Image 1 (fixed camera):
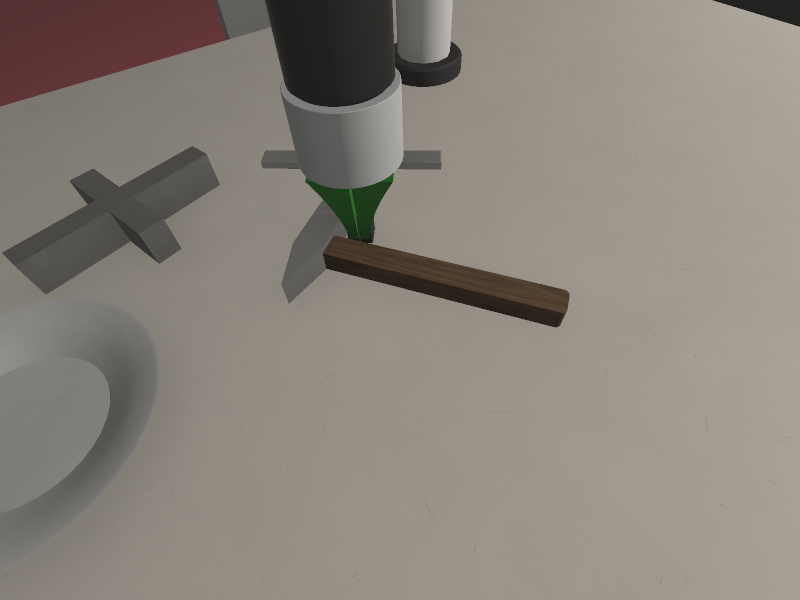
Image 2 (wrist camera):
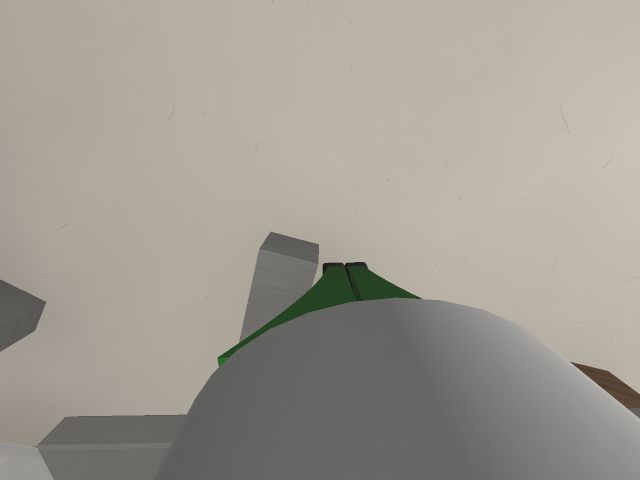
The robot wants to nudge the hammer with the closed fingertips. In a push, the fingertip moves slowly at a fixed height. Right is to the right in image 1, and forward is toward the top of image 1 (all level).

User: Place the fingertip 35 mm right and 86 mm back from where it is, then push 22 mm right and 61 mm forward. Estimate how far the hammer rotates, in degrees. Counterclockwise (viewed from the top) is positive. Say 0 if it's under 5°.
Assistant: 28
